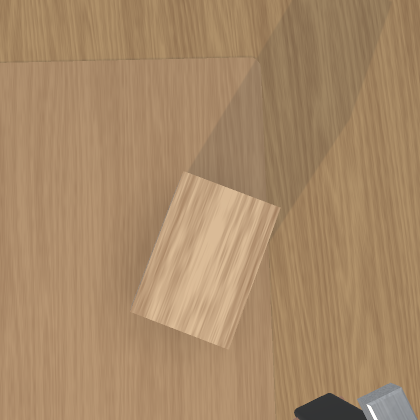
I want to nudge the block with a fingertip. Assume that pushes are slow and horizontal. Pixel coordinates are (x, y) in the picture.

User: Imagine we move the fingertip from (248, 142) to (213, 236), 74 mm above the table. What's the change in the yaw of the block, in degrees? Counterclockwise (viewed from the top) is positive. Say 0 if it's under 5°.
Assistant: 0
